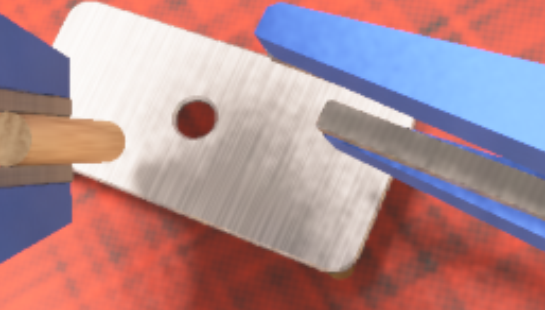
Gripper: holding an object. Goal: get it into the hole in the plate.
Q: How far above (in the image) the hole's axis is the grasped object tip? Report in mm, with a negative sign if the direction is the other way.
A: -10

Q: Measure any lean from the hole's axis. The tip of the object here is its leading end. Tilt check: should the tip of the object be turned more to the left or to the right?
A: left

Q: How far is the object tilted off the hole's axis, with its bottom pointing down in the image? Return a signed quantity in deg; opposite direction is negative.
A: -20
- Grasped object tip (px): (105, 141)
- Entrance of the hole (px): (194, 117)
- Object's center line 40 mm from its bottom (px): (9, 139)
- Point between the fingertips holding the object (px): (59, 140)
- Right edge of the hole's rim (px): (214, 115)
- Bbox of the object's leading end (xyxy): [85, 120, 125, 162]
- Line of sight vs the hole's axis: 25°
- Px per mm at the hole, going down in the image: 5.5
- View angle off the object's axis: 17°
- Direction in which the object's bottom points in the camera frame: [0.33, 0.02, 0.94]
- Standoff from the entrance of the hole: 19 mm
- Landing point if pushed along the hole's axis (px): (137, 180)
